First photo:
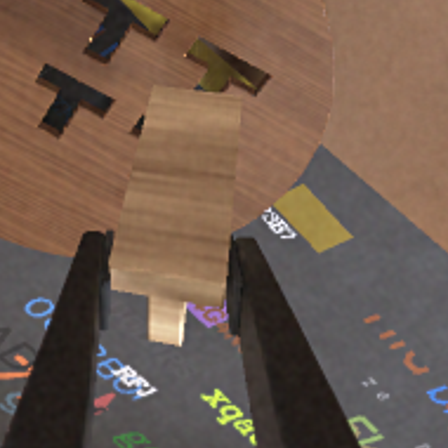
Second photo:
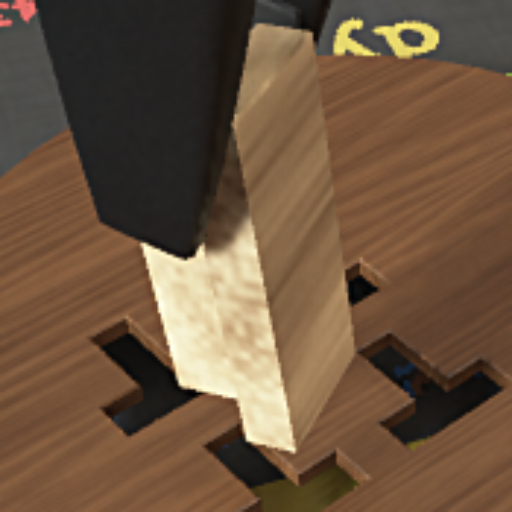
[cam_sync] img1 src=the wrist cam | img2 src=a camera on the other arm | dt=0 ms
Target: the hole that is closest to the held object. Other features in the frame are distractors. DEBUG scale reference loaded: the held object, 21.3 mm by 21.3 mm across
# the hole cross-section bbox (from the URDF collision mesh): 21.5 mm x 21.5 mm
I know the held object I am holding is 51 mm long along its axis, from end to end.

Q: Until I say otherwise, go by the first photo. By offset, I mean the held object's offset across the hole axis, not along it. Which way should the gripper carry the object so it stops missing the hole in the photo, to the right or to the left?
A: It should carry it to the right.

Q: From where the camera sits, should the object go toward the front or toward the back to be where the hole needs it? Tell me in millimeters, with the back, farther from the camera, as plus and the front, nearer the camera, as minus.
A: -1.4 mm

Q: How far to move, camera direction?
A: 1.4 mm toward the camera.

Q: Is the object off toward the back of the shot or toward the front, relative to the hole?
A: Toward the back

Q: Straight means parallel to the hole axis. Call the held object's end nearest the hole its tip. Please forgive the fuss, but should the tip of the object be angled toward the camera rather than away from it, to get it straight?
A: No

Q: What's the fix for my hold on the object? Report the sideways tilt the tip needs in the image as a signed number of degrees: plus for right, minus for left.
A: -2°

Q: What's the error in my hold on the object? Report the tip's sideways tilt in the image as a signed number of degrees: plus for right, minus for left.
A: 2°

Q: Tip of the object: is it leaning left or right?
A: Right.

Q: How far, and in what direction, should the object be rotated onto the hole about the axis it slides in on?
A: 28 degrees clockwise

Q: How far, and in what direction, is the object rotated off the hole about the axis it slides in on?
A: 28 degrees counterclockwise

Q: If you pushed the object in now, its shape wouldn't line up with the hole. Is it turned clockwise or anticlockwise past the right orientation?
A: It's turned anticlockwise past it.
